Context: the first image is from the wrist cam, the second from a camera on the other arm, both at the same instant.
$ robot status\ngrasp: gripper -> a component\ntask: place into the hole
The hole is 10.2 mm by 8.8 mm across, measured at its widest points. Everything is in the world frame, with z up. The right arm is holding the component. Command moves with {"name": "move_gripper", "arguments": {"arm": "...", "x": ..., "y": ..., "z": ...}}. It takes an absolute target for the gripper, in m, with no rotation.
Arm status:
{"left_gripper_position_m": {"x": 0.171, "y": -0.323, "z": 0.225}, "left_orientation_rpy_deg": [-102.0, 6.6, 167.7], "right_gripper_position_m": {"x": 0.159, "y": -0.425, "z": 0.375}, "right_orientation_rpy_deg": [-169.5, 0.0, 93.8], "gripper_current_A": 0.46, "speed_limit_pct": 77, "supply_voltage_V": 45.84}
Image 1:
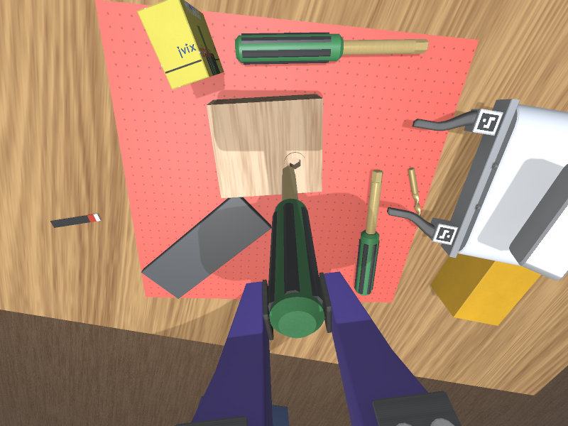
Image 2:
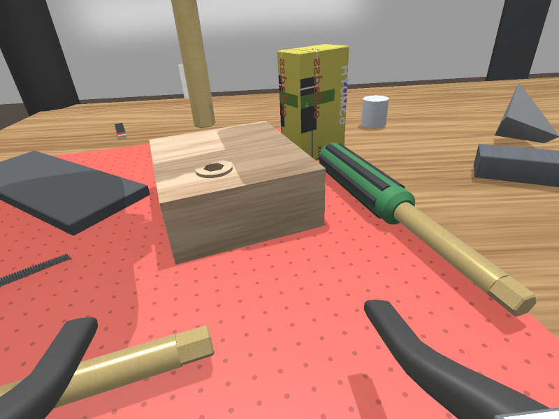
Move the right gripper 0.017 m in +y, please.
{"name": "move_gripper", "arguments": {"arm": "right", "x": 0.159, "y": -0.408, "z": 0.375}}

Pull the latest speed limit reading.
77%

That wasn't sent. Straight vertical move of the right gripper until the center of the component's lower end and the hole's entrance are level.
{"name": "move_gripper", "arguments": {"arm": "right", "x": 0.159, "y": -0.425, "z": 0.357}}
